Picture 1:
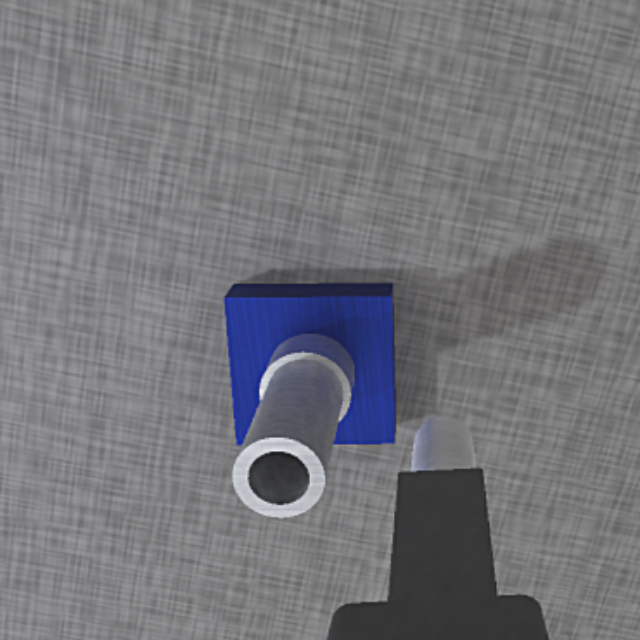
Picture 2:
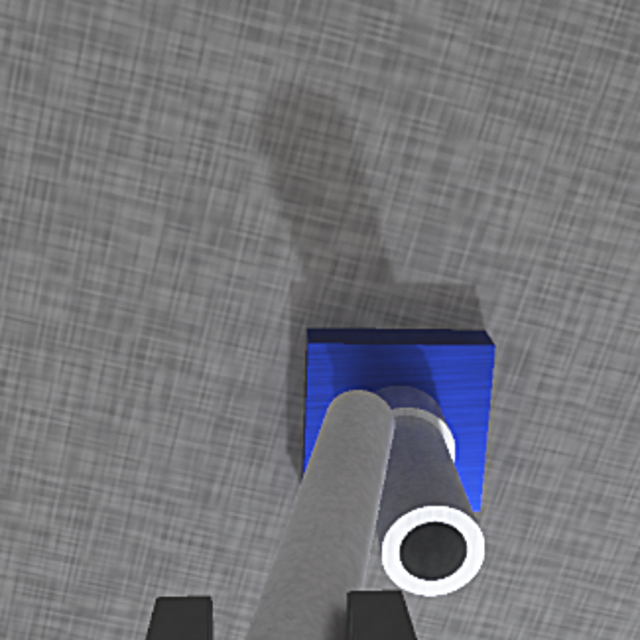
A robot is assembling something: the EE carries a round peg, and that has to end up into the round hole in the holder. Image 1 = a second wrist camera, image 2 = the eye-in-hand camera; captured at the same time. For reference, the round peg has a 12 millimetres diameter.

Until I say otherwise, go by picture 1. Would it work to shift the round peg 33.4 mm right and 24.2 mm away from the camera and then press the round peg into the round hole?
No. That move goes the wrong way. Swing the round peg's back end 3 deg right and 13 deg away from the camera, pivoting on its tip. Shift the round peg 33.4 mm left and 24.2 mm away from the camera. Then guide it straight in.
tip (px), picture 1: (443, 445)
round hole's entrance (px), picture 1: (278, 478)
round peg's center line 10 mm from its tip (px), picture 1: (443, 462)
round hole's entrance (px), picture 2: (433, 551)
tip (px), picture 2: (360, 421)
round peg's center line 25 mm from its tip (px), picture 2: (338, 500)
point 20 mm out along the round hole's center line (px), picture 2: (453, 618)
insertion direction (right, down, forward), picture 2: [-0.02, -0.28, 0.96]
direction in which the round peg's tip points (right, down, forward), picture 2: [0.20, -0.28, 0.94]
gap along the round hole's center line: 16.5 mm
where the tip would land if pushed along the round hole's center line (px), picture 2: (351, 381)
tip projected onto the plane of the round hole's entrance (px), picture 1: (442, 404)

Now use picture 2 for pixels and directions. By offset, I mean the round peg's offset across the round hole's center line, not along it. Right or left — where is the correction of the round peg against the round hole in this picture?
Right

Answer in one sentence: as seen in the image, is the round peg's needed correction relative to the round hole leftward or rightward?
Its needed correction is rightward.

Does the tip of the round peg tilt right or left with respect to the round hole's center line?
right
